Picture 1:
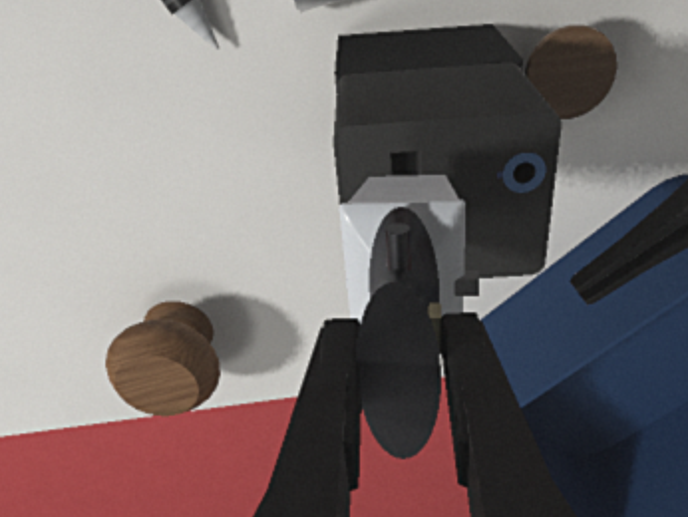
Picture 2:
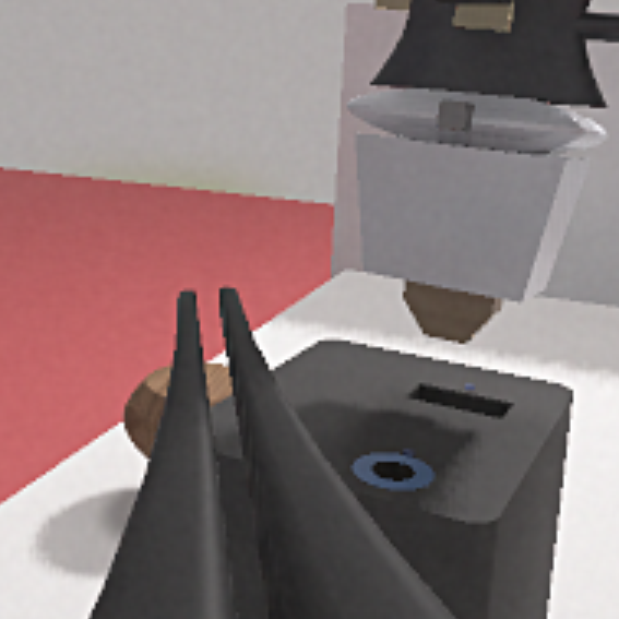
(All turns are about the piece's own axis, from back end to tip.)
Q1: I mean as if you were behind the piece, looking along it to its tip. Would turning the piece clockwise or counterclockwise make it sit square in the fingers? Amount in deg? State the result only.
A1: 0°
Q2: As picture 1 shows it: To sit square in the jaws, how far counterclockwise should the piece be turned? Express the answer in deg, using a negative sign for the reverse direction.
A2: 0
